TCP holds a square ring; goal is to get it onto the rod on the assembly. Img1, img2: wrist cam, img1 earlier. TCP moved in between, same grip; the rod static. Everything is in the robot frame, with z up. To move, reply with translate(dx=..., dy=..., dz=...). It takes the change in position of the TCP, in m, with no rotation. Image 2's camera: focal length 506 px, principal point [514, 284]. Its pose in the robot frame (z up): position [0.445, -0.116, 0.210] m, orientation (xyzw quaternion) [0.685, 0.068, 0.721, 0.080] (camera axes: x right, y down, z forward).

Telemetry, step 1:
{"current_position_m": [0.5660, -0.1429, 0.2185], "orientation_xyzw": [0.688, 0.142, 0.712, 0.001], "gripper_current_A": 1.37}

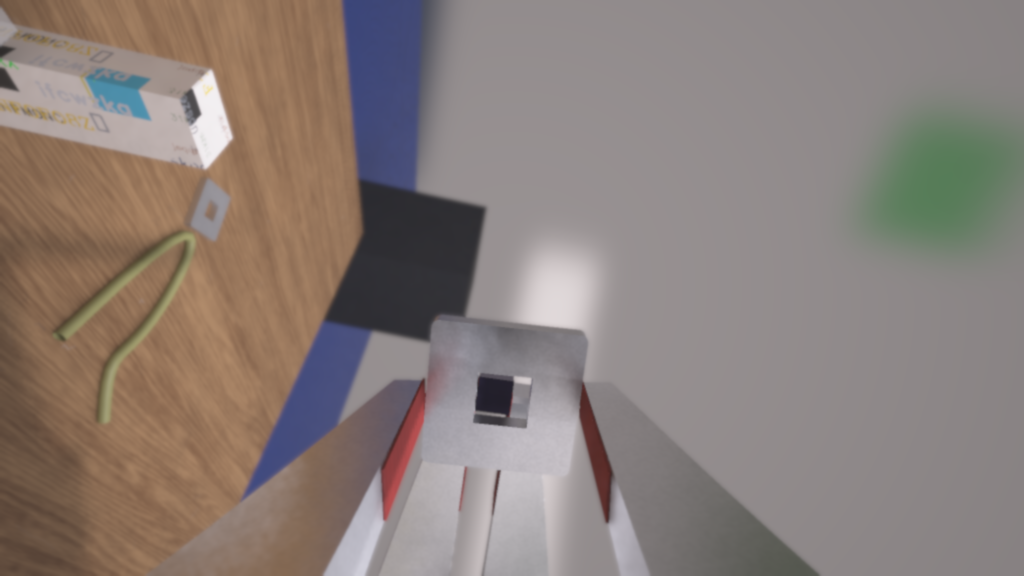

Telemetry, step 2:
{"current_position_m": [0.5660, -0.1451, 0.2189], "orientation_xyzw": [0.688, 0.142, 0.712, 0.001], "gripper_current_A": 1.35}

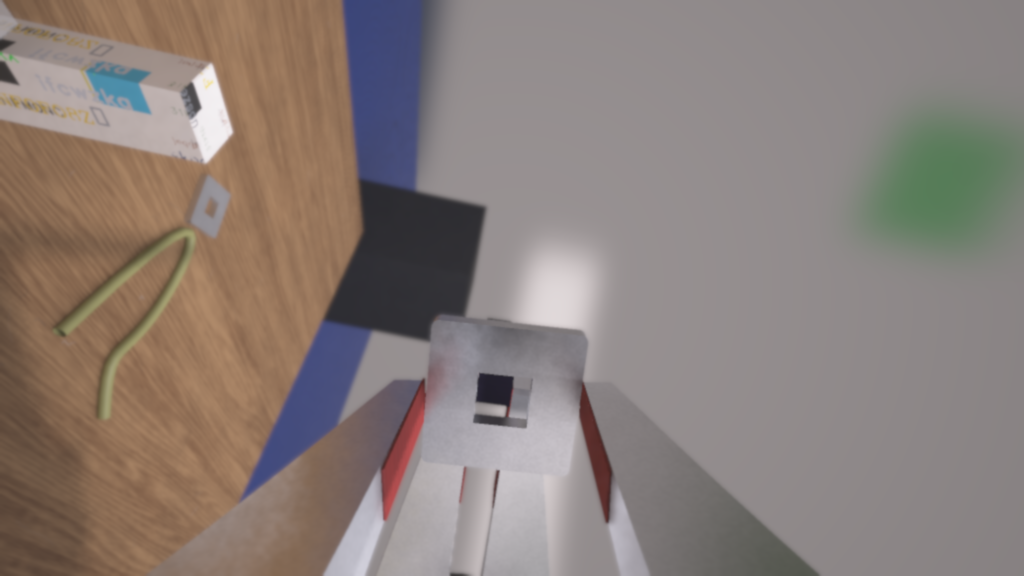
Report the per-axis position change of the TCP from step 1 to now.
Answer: [0.0000, -0.0022, 0.0004]
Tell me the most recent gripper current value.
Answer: 1.35 A
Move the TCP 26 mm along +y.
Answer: translate(dx=0.0000, dy=0.0260, dz=0.0000)
